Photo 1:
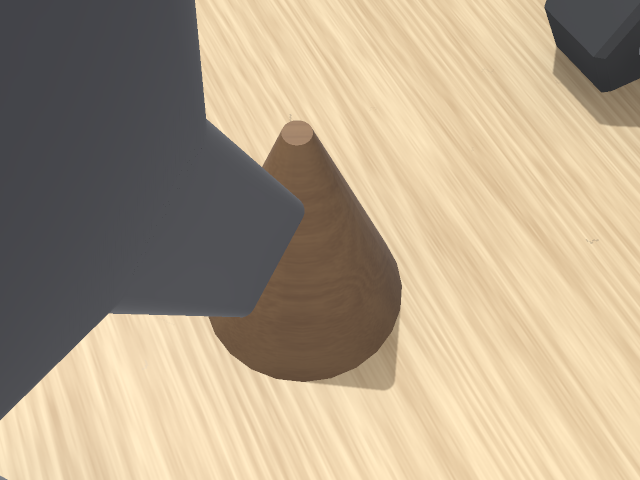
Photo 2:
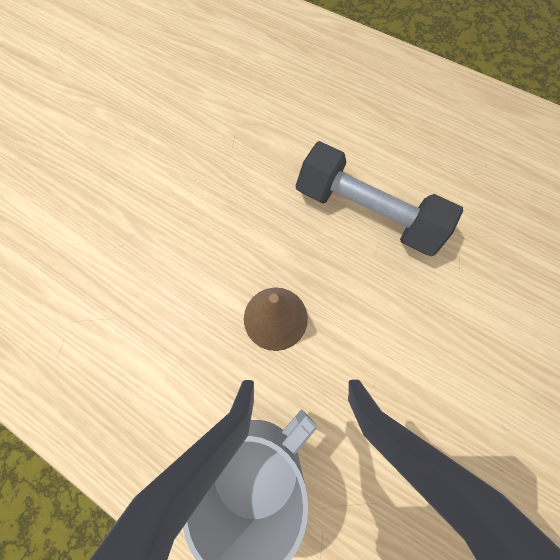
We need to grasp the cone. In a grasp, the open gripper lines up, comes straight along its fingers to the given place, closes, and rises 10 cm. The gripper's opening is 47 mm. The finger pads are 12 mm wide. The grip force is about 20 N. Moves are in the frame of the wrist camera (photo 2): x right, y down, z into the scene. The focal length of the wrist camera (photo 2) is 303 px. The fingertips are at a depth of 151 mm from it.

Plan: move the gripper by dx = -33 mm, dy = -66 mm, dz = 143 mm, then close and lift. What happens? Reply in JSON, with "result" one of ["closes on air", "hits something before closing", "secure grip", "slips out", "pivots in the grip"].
{"result": "closes on air"}

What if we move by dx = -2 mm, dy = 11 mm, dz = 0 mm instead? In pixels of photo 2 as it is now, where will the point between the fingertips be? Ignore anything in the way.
(296, 414)

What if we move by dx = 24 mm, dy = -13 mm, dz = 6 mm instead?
(347, 363)
